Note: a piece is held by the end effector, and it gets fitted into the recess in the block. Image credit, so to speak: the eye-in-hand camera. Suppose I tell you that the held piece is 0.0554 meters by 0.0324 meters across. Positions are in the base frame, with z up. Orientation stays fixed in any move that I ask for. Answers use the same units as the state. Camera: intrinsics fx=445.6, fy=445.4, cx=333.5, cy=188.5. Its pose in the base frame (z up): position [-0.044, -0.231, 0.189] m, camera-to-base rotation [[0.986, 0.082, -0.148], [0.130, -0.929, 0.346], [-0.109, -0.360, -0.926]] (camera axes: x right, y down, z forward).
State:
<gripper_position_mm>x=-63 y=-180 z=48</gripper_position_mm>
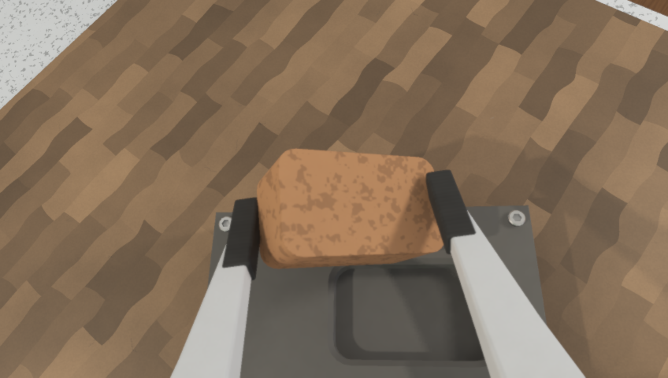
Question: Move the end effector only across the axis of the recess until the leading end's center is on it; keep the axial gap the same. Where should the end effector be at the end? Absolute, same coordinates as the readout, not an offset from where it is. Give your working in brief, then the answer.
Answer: Now at x=-63 y=-180 z=48
Move by x=30 y=-26 z=0
x: -63 + 30 = -33
y: -180 - 26 = -206
z: 48 + 0 = 48
So: x=-33 y=-206 z=48
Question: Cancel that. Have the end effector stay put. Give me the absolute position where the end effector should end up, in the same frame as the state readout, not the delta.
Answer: x=-63 y=-180 z=48
